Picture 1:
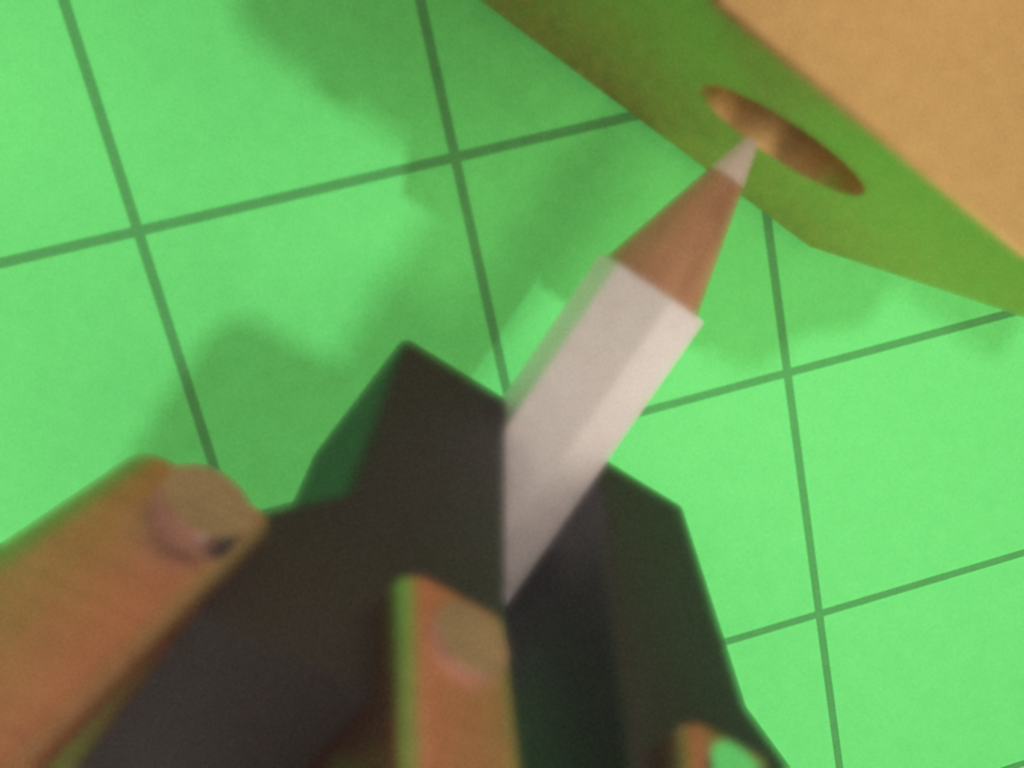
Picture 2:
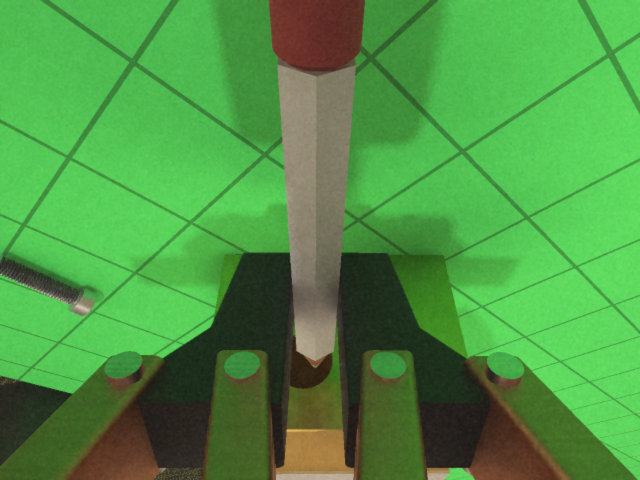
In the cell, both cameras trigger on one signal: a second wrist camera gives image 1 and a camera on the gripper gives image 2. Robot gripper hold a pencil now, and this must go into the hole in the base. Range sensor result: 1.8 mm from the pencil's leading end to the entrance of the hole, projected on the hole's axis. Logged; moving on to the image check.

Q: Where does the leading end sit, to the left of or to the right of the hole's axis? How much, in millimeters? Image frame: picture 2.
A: 3.0 mm right
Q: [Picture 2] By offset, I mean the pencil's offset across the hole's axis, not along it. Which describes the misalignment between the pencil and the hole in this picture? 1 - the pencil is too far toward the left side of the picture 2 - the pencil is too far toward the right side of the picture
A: 2
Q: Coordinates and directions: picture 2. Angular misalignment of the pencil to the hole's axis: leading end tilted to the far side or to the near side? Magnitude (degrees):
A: 0.0°
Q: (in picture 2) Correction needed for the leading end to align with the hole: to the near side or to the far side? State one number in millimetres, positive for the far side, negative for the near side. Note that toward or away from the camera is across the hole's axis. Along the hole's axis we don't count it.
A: 2.6
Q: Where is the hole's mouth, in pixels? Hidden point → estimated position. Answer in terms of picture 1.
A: (781, 141)
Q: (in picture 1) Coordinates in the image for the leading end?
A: (752, 140)
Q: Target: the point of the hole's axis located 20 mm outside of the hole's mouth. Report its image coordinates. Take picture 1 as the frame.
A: (638, 347)
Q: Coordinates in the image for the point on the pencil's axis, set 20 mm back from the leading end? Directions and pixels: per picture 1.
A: (605, 354)
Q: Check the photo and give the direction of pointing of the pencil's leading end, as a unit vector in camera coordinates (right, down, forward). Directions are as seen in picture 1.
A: [0.56, -0.82, -0.13]
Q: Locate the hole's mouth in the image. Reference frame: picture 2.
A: (303, 359)
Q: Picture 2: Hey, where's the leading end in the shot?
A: (315, 365)
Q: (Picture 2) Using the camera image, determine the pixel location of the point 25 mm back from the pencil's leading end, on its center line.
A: (315, 316)
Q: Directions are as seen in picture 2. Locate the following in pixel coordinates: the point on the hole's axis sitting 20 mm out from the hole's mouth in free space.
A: (301, 321)
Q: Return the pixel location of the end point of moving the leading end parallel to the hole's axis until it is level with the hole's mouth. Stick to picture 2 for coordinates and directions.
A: (315, 368)
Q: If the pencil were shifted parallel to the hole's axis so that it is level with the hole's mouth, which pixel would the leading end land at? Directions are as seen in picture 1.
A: (766, 120)
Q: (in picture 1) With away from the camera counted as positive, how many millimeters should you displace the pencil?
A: 3.5 mm
